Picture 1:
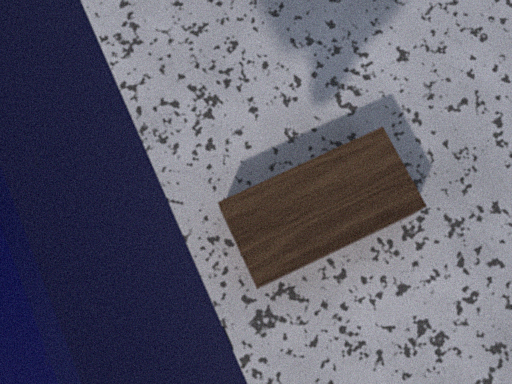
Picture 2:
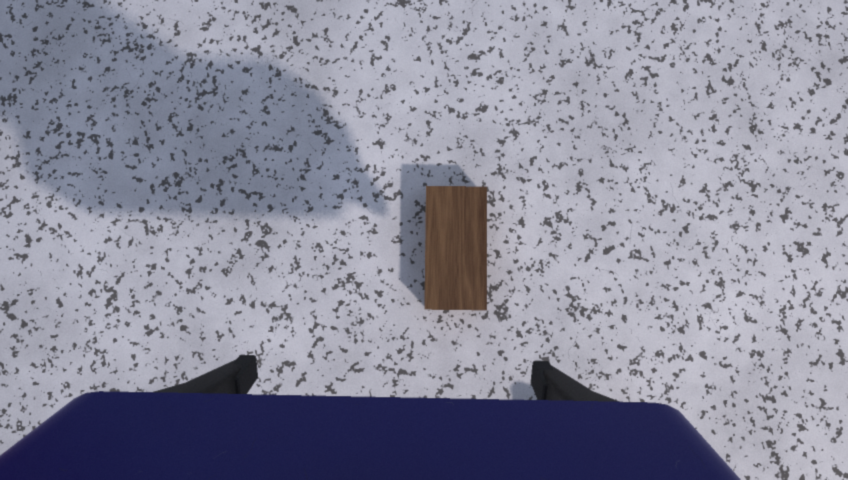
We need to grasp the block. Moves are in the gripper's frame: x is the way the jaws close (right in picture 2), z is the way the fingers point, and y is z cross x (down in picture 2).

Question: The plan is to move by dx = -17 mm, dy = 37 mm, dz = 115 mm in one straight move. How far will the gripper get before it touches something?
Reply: About 83 mm

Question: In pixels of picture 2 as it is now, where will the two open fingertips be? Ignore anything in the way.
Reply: [305, 316] and [457, 319]

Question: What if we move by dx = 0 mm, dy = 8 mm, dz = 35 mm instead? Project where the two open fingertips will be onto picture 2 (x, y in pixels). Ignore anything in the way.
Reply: [289, 338] and [510, 342]

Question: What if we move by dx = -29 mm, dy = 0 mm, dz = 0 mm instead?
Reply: [179, 364] and [453, 370]
